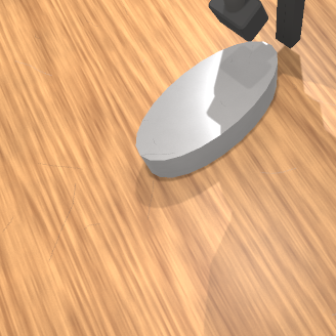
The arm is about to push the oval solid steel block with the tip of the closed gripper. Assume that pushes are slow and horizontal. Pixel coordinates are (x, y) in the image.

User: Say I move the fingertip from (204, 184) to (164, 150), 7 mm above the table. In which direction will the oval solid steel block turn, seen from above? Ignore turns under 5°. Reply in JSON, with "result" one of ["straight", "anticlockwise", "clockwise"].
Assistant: {"result": "clockwise"}
